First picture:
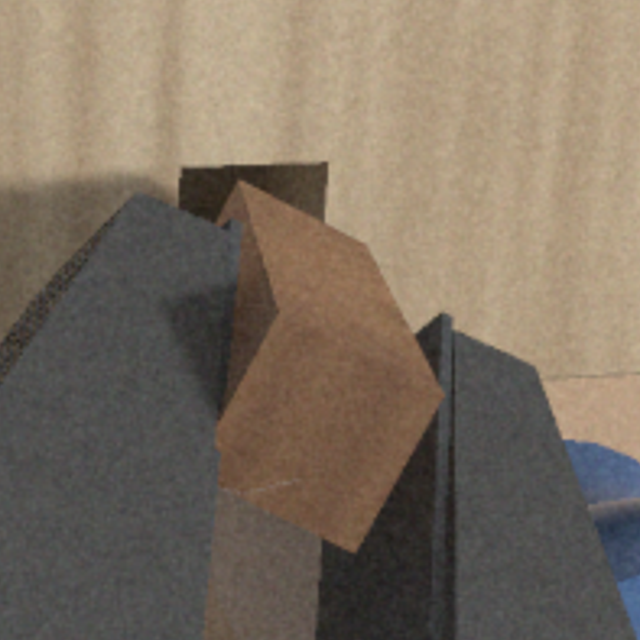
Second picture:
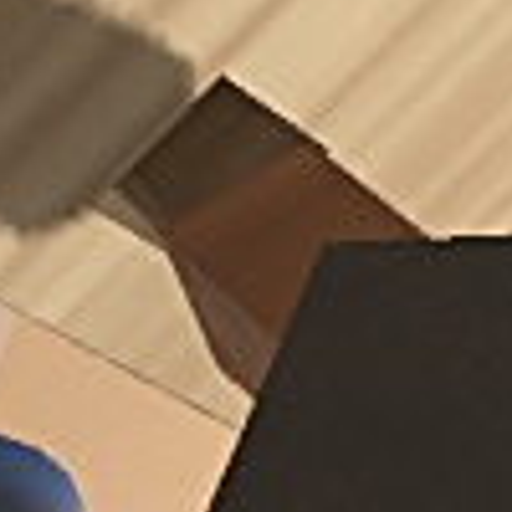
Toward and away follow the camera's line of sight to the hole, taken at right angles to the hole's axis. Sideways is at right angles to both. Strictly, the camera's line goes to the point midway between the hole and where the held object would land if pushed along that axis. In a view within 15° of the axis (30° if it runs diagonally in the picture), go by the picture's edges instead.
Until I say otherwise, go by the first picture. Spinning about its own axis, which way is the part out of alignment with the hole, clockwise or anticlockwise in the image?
It's out clockwise.
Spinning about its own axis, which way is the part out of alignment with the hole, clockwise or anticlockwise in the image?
It's out clockwise.
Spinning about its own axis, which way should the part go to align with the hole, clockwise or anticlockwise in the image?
It should go anticlockwise.
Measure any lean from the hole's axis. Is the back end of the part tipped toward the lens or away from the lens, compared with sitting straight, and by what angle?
Toward the lens, 15.4°
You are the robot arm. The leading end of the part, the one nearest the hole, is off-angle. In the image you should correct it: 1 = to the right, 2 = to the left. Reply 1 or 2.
2
